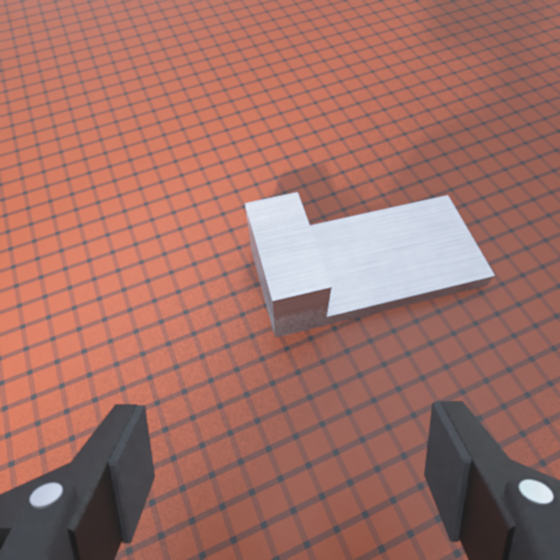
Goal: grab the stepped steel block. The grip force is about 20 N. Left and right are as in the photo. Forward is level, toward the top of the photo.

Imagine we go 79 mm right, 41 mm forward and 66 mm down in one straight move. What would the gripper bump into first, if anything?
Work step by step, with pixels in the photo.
Path of the gripper's tip: [288, 440] to [486, 362]
Height above the table: 82 mm to 15 mm
Nothing is in the way.
Answer: Nothing
